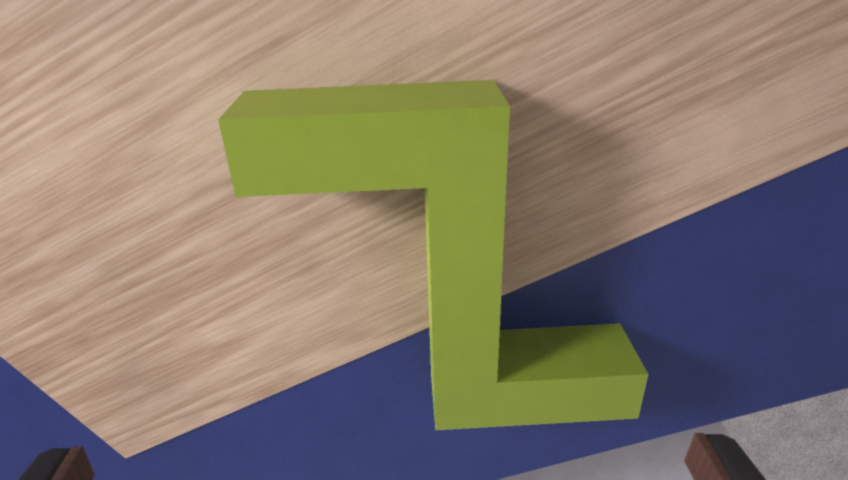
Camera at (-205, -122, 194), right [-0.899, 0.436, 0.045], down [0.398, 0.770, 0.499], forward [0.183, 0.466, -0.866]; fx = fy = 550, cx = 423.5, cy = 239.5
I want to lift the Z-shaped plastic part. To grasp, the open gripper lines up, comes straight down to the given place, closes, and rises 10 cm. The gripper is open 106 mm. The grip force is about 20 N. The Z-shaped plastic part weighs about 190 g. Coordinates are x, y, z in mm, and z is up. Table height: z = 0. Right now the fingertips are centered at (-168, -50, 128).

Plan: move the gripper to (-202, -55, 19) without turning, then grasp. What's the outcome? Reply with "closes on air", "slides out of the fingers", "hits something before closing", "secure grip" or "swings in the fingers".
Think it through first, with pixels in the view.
Open fingertips: (317, 135) and (634, 137)
Their height above the table: 19 mm
Way in: a finger hits the Z-shaped plastic part at (310, 138).
Answer: hits something before closing
